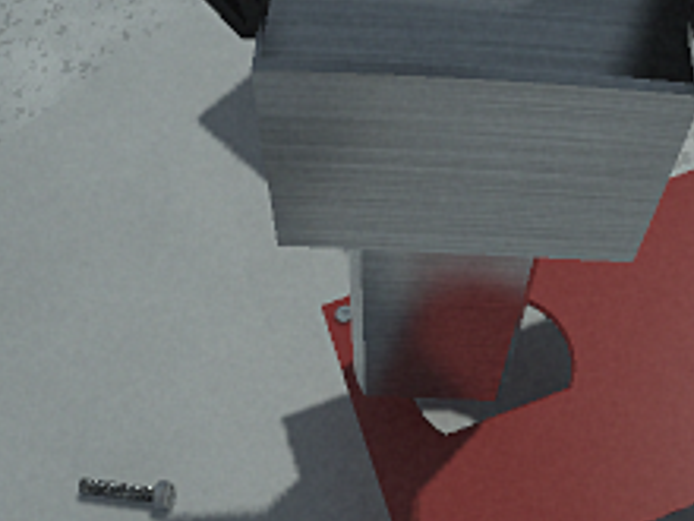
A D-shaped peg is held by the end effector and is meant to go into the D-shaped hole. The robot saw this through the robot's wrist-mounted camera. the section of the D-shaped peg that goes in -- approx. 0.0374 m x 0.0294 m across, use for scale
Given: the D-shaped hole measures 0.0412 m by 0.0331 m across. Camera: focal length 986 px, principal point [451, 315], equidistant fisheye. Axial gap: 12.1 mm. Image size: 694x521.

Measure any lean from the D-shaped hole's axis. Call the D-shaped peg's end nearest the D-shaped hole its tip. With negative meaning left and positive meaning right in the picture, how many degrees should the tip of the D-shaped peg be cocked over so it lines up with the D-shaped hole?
11°

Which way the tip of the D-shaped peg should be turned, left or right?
It should be turned to the right.

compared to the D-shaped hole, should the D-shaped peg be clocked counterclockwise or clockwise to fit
counterclockwise

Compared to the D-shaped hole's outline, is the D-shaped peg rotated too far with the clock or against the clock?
with

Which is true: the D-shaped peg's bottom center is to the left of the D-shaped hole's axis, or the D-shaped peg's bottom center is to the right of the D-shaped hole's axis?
Left

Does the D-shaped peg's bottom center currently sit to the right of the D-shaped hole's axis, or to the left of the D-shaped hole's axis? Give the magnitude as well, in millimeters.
Left, 13.3 mm

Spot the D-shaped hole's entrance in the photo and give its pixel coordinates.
[489, 366]

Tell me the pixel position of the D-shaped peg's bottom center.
[431, 359]

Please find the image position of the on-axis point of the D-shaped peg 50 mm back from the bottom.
[443, 251]

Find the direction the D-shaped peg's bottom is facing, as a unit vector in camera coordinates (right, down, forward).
[-0.07, 0.46, 0.89]

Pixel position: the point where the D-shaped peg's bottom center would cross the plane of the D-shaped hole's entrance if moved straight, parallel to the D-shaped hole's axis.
[438, 379]
